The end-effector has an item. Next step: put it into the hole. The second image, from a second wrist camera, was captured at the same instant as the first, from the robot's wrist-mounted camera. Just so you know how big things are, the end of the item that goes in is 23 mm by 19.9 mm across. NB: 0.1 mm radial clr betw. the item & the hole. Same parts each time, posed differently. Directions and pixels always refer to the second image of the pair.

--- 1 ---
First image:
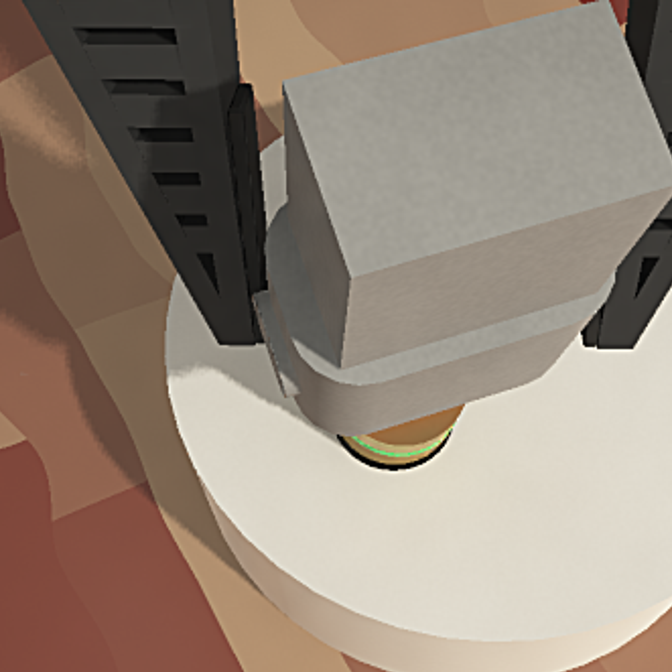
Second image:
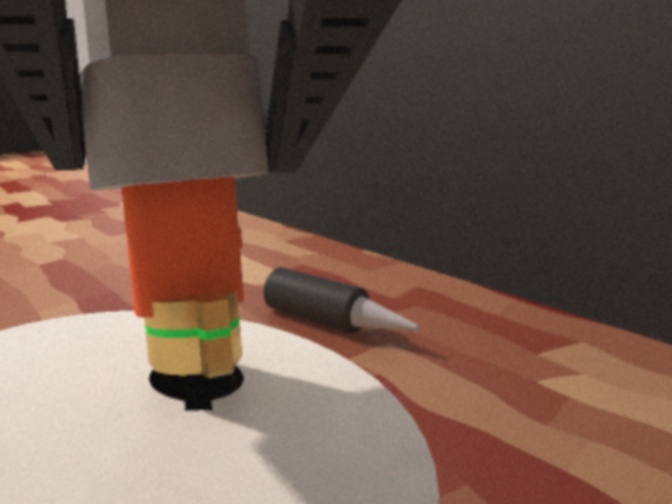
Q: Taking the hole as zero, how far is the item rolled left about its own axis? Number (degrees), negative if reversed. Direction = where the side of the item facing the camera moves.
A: -21
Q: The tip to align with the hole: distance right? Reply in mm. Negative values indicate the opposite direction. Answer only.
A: 0
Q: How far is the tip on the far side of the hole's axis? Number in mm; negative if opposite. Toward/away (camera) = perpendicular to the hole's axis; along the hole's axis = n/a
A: 0

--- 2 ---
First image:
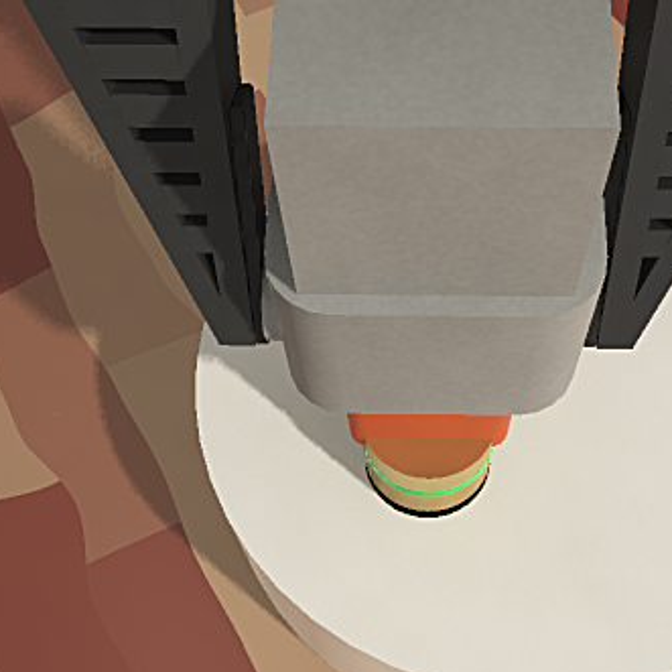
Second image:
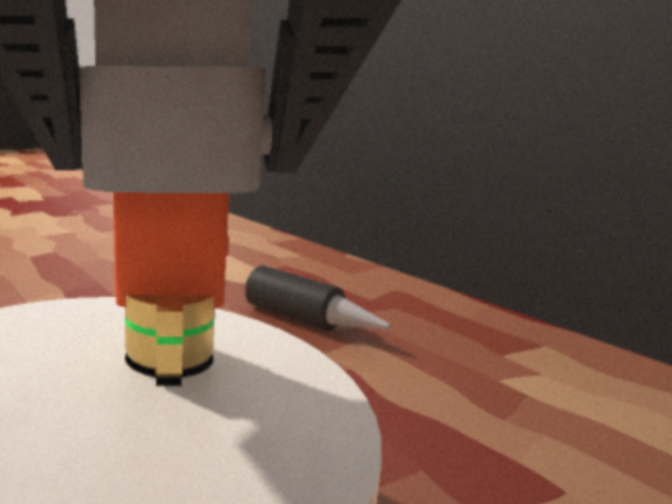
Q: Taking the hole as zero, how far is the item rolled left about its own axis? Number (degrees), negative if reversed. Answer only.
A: 0
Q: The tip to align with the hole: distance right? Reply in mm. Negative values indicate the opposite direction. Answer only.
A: 0
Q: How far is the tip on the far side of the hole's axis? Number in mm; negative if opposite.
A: 0

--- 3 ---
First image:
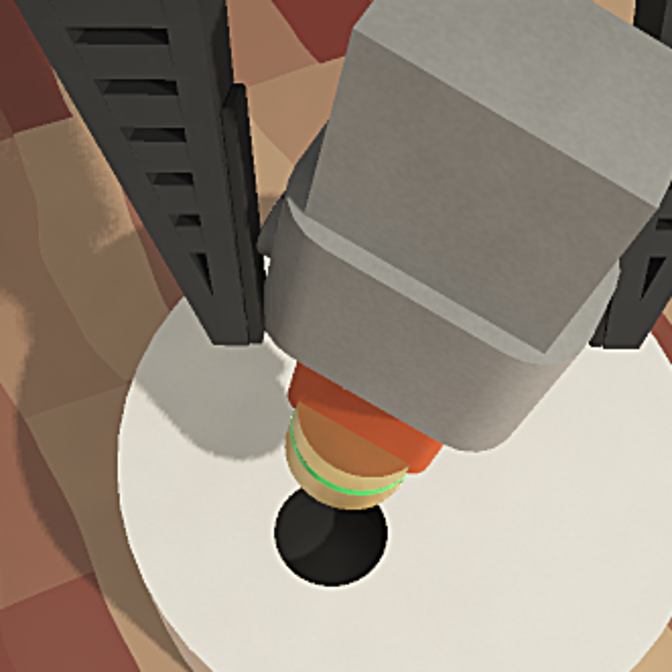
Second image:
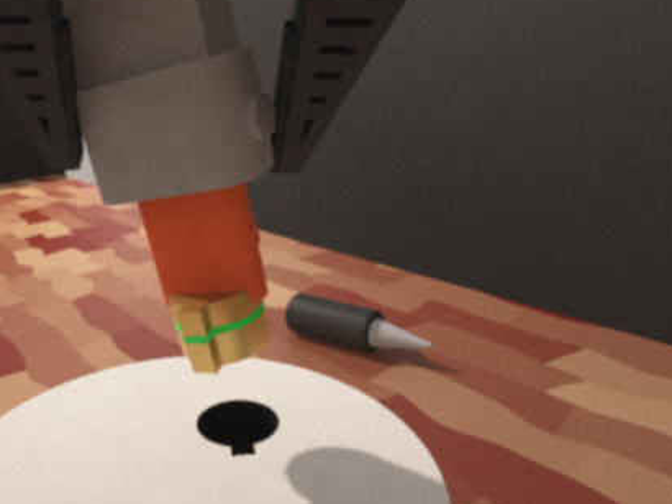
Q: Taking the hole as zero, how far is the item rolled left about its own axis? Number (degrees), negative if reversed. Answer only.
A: 26
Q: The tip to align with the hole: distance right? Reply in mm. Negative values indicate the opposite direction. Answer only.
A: 1
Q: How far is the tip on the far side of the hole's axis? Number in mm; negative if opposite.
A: -5

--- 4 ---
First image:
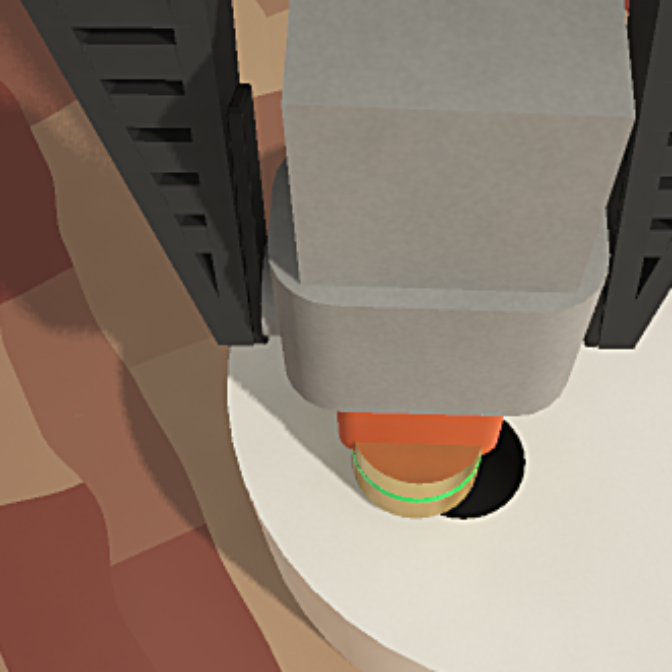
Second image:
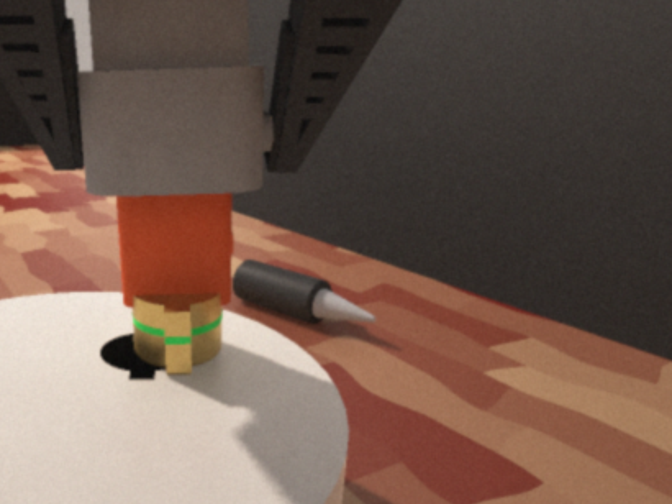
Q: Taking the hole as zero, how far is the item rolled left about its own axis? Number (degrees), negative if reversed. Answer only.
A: 0
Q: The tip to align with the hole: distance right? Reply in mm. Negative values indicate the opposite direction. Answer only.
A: -8
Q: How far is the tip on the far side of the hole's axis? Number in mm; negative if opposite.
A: 1

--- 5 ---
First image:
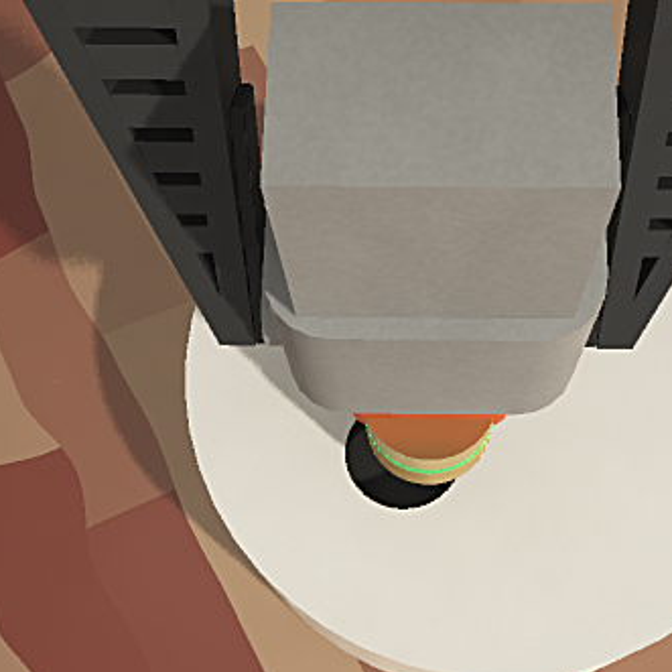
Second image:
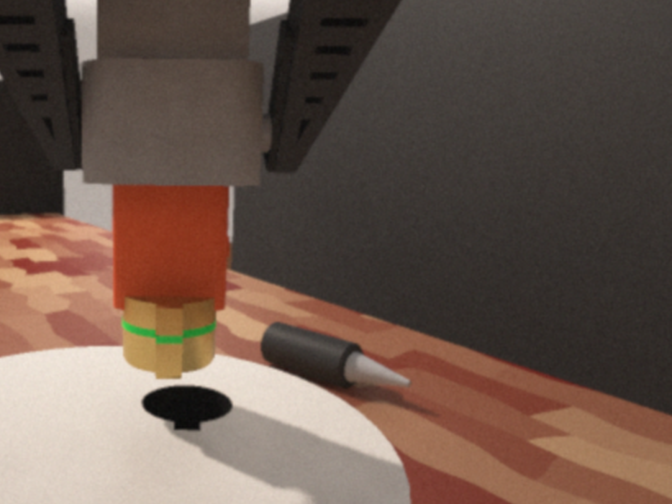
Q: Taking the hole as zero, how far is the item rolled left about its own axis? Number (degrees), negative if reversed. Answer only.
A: -1
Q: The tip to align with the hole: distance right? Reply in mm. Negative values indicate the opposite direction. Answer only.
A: 4
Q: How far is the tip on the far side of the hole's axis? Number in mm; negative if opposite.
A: -1
